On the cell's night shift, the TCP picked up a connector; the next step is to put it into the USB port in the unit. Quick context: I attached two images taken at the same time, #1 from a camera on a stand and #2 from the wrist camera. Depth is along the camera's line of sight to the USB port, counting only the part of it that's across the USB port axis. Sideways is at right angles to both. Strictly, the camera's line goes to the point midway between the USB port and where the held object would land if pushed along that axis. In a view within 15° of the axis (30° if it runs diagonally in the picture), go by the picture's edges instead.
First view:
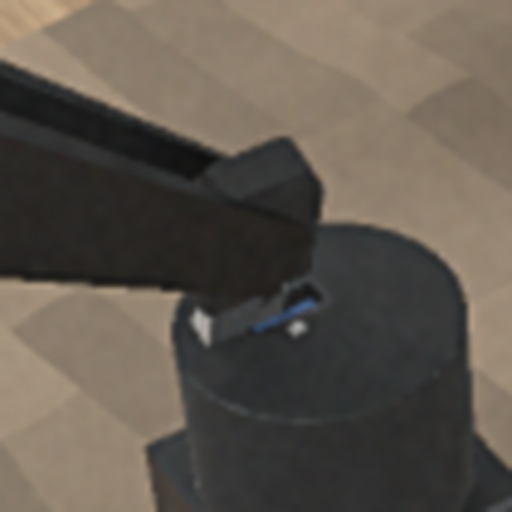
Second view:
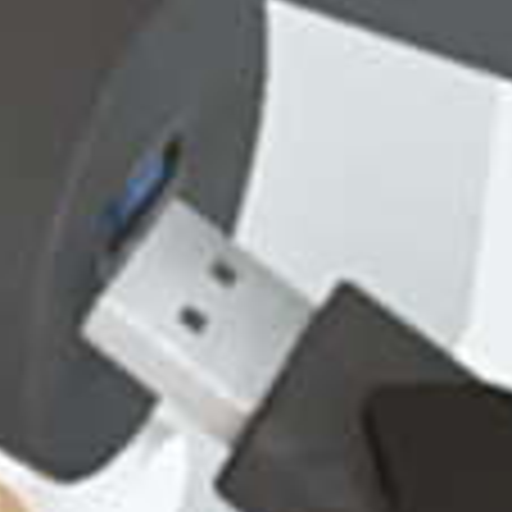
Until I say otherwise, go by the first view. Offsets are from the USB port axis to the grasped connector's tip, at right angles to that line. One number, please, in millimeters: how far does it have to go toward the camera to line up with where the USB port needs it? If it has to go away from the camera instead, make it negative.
-3 mm
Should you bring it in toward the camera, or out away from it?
Out away from it
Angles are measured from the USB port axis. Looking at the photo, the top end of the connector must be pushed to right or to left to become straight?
left
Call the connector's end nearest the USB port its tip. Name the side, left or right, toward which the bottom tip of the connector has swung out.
left
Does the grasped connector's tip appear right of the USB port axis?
No
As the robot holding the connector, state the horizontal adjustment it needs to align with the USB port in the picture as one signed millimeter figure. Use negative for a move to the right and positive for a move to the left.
-6 mm
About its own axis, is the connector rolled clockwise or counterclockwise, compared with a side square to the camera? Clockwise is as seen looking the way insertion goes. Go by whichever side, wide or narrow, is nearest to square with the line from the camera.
Counterclockwise
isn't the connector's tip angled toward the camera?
no
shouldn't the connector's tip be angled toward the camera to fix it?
yes
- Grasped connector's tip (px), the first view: (237, 318)
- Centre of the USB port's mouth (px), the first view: (279, 308)
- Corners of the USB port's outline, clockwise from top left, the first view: (232, 315), (309, 281), (326, 300), (249, 335)
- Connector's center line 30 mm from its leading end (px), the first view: (254, 199)
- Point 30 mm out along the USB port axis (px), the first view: (258, 141)
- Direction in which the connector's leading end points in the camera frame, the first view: [-0.16, 0.54, 0.83]
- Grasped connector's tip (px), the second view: (126, 261)
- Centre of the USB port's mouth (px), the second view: (144, 194)
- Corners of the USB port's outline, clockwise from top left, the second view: (181, 122), (178, 175), (104, 269), (107, 214)
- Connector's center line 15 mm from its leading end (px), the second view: (315, 408)
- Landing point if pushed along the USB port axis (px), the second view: (102, 250)
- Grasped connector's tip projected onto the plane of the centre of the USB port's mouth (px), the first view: (239, 328)
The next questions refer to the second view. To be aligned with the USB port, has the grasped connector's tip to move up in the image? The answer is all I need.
Yes
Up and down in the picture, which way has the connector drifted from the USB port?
Down
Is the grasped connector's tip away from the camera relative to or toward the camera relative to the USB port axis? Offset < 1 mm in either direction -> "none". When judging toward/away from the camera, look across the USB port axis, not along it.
Toward
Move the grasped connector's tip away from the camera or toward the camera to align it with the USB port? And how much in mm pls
Away, 5 mm
